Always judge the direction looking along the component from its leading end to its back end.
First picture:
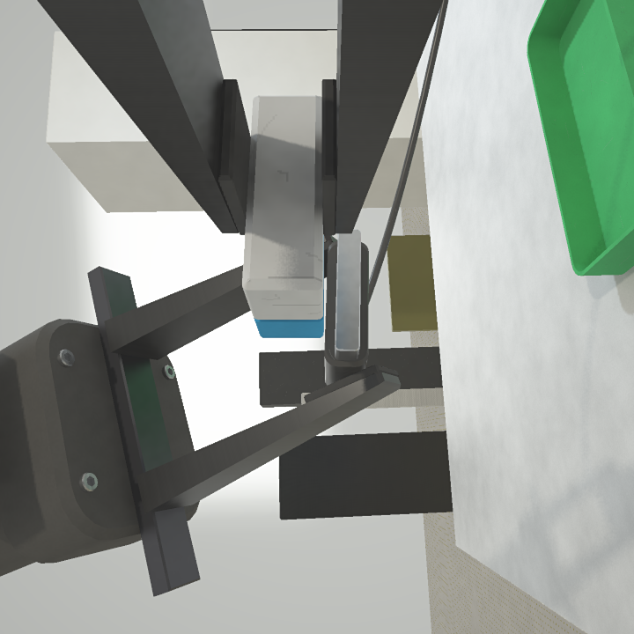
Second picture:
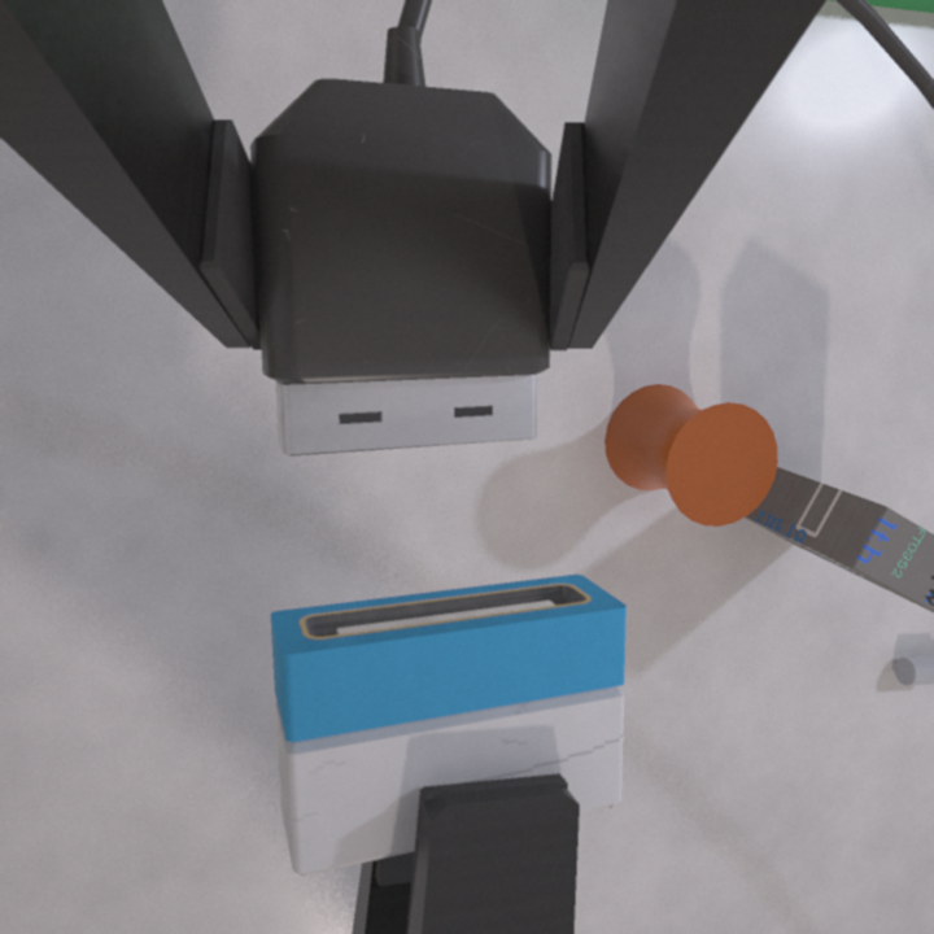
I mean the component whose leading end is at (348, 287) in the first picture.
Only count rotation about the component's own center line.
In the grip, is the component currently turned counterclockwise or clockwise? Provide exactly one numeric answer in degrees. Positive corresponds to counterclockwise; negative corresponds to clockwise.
-20
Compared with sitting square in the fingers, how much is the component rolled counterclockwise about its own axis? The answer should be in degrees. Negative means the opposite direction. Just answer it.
-20
